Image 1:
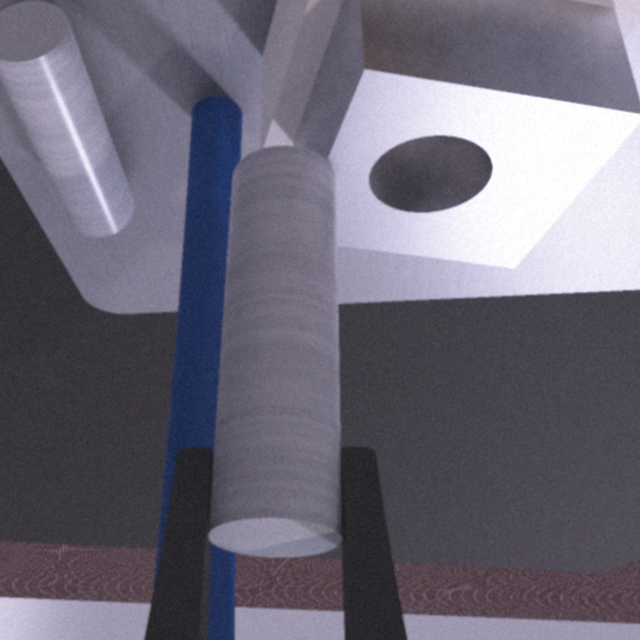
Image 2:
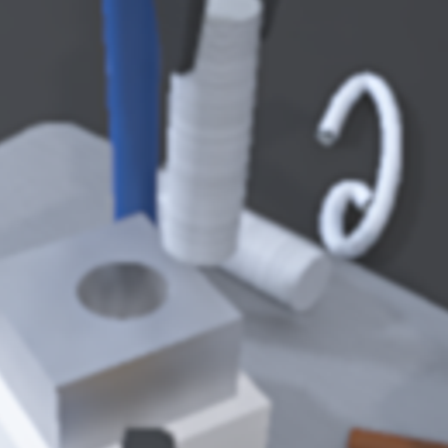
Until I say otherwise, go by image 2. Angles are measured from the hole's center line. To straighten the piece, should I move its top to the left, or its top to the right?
Top to the left

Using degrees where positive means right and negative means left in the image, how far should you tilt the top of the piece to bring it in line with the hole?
-2°

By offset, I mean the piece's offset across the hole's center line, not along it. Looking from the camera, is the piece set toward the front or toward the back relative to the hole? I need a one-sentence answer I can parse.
It is set toward the back.

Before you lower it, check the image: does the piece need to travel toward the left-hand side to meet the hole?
Yes

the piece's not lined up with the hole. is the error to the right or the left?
to the right

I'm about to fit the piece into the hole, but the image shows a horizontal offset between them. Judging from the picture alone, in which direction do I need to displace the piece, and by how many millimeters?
Left, 18 mm.
